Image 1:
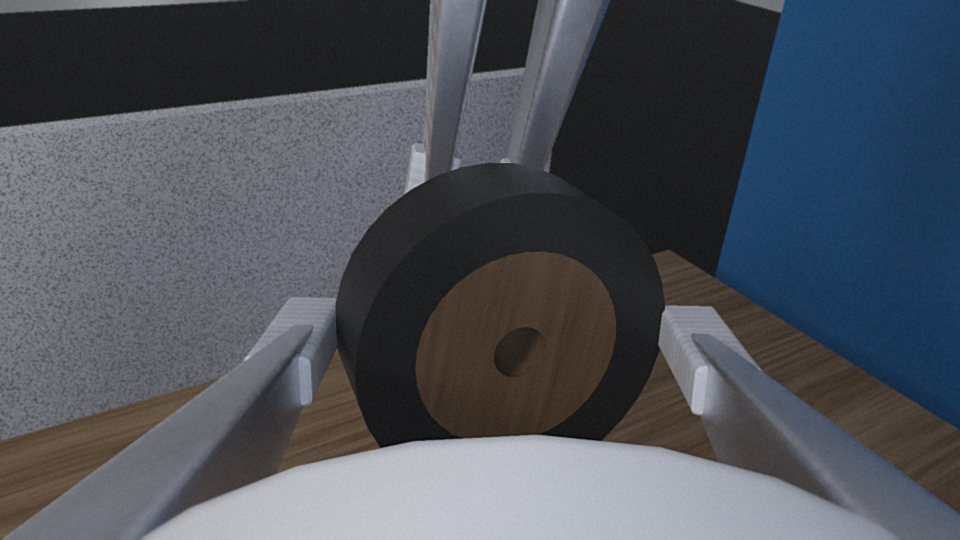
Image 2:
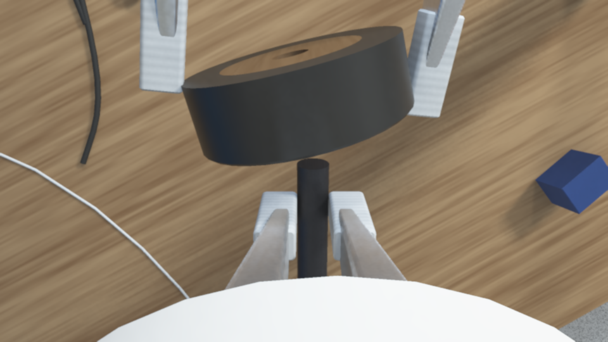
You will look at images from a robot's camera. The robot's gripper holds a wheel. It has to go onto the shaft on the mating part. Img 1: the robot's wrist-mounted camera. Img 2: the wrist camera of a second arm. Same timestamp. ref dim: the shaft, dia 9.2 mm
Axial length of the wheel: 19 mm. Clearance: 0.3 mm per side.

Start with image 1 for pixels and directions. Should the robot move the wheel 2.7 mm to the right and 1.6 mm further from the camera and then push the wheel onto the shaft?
Not yet. That move goes the wrong way. Swing the wheel's back end 12° to the left and 7° nearer to the camera, pivoting on its leading end. Move the wheel 2.7 mm to the left and 1.6 mm further from the camera. Then push it straight on.
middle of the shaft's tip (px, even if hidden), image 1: [464, 293]
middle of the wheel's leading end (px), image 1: [482, 305]
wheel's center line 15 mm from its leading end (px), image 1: [511, 341]
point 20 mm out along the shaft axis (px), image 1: [475, 333]
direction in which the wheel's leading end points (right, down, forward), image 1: [-0.34, -0.38, 0.86]
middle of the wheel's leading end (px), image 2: [307, 124]
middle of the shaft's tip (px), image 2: [313, 163]
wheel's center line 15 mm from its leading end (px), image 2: [293, 69]
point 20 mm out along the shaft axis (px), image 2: [313, 94]
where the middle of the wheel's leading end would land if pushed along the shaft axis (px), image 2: [307, 167]
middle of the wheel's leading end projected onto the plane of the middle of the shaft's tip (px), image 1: [474, 282]
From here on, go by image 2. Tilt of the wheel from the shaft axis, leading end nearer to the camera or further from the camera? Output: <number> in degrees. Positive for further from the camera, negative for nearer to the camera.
-1
